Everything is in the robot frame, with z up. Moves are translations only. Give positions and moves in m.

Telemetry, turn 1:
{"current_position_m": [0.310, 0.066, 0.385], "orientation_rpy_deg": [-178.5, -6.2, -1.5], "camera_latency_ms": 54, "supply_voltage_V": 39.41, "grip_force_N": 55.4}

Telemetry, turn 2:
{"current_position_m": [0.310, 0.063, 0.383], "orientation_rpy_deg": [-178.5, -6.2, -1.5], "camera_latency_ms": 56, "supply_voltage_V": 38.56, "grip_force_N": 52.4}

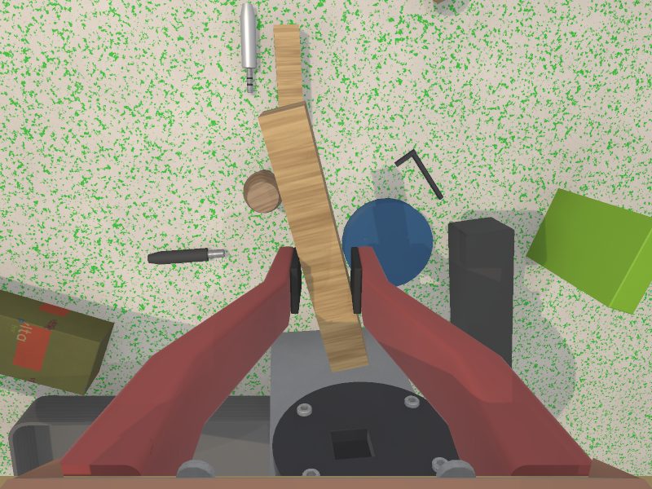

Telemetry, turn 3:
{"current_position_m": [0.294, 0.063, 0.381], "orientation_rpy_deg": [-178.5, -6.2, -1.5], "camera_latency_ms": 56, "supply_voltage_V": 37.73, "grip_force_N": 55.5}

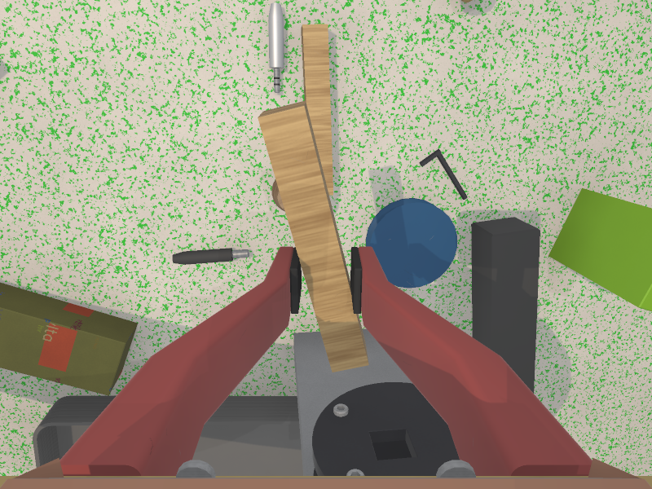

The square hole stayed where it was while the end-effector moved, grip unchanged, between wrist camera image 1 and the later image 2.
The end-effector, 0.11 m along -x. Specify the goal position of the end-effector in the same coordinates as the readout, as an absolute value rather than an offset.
[0.184, 0.063, 0.381]

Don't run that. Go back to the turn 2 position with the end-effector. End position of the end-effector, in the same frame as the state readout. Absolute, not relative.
[0.310, 0.063, 0.383]
